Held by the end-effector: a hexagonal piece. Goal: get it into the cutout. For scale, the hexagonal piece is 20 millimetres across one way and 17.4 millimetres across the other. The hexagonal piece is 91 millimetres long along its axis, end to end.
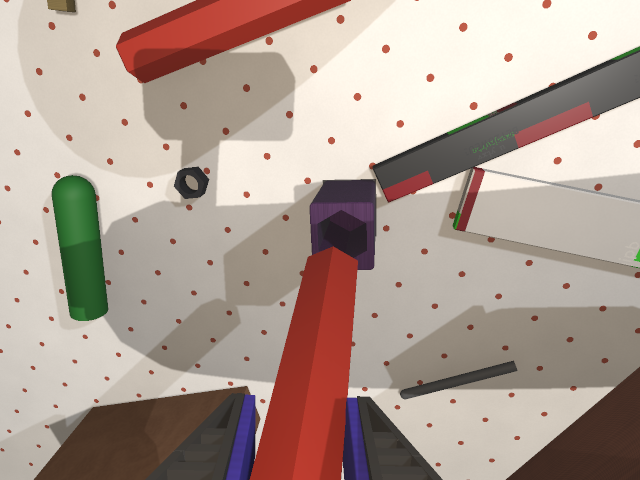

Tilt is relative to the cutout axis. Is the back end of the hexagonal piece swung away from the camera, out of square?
Yes
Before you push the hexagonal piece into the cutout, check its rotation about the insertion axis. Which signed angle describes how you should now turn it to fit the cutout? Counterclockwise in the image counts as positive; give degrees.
+5°
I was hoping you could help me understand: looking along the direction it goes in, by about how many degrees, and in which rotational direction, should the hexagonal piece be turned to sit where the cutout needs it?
5° counterclockwise
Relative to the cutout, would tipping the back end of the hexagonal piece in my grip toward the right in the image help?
No
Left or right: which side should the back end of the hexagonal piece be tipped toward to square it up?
Left
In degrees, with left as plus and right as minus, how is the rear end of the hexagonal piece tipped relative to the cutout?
-3°
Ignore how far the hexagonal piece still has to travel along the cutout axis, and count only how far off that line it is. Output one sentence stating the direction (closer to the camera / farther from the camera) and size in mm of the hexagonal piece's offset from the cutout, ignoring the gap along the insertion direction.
The hexagonal piece is 9 mm farther from the camera.
